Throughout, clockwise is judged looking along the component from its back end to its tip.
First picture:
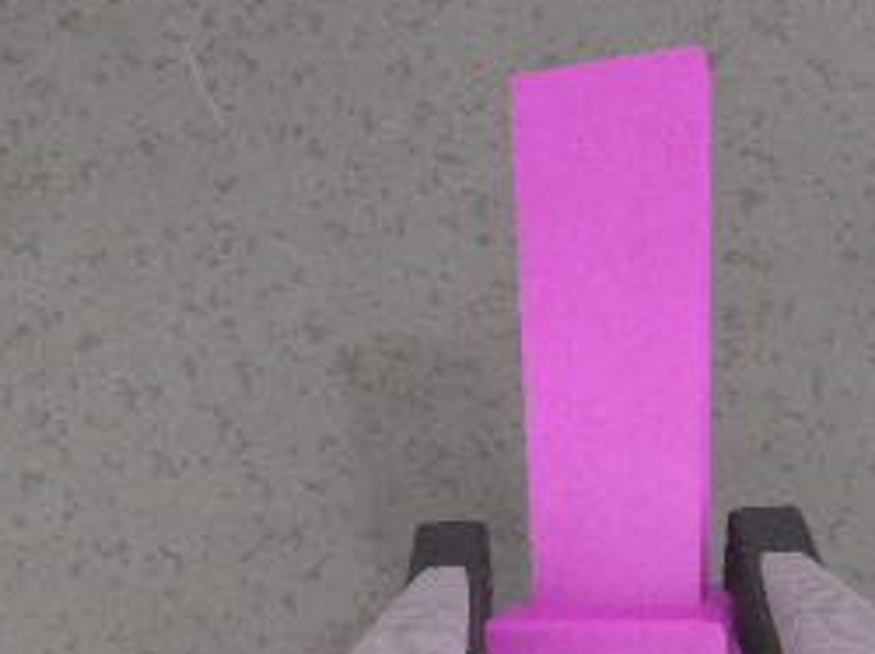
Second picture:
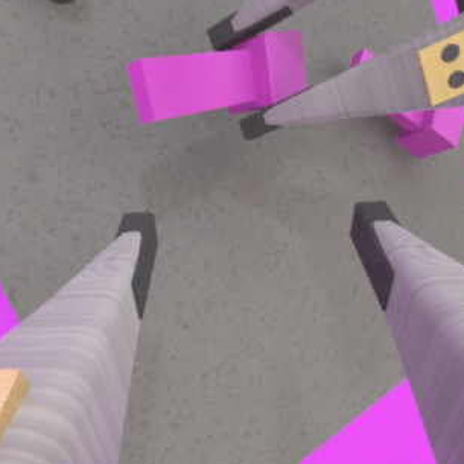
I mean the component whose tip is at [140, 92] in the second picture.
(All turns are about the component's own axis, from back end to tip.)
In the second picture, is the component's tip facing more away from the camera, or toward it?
toward
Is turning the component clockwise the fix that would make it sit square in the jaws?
yes
